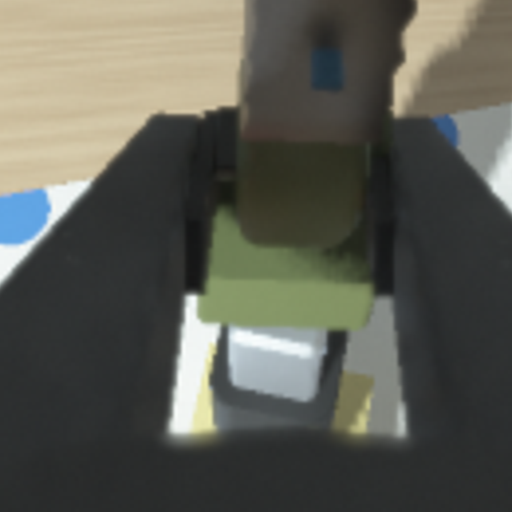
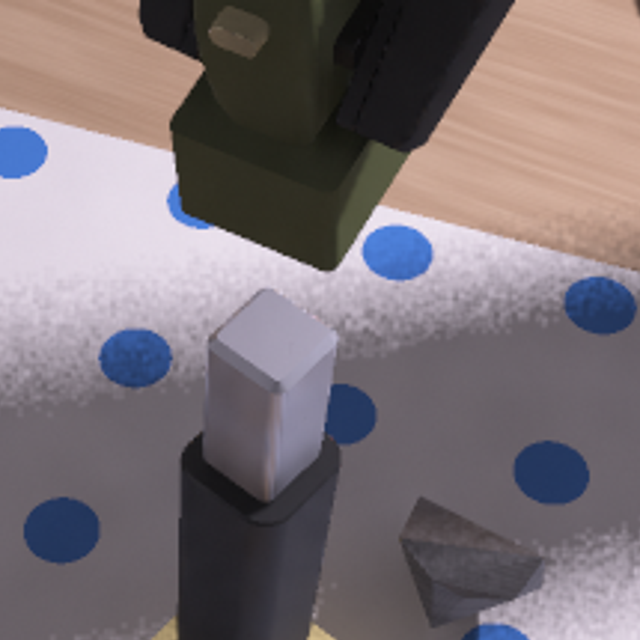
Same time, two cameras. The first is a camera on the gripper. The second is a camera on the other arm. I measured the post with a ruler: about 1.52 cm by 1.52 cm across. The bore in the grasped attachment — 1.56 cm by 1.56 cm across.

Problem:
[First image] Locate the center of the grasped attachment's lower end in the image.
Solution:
(283, 246)
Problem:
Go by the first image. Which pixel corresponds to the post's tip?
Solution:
(282, 299)
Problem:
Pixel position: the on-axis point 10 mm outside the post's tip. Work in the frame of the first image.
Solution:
(283, 279)
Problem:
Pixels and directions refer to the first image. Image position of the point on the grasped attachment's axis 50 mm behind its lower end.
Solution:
(314, 50)
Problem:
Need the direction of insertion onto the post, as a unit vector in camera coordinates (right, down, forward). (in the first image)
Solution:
[-0.01, 0.54, 0.84]
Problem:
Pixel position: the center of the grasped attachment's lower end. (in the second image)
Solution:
(297, 176)
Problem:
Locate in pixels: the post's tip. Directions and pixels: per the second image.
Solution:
(273, 334)
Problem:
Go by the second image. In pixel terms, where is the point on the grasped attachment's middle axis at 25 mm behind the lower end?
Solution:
(292, 25)
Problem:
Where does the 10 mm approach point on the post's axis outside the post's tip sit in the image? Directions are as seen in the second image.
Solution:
(278, 287)
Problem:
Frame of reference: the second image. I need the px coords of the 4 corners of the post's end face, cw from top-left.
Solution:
(214, 337), (268, 286), (332, 330), (278, 382)
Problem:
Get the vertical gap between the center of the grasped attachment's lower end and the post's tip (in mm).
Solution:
30 mm
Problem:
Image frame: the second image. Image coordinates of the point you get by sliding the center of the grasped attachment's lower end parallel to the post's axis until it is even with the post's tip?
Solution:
(281, 327)
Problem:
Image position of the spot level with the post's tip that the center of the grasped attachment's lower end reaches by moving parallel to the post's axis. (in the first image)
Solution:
(280, 309)
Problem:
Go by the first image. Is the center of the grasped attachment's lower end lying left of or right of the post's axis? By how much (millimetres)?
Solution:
0 mm
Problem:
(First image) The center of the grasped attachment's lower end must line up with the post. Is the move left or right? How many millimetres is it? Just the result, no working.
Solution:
0 mm
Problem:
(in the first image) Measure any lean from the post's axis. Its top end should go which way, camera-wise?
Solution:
Toward the camera.
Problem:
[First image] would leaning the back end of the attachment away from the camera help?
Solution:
no
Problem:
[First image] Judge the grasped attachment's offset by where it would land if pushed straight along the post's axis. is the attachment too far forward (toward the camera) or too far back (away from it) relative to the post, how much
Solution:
too far forward, 2 mm
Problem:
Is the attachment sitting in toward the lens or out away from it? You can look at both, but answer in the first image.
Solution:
in
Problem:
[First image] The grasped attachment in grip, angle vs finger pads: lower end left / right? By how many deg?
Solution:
Left, 4°
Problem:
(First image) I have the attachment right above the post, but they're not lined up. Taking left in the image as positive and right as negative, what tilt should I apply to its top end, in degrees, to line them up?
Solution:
3°
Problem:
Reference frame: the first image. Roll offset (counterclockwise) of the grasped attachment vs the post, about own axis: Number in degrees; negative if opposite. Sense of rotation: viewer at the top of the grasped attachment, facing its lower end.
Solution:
11
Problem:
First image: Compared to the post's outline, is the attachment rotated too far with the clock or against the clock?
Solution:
against
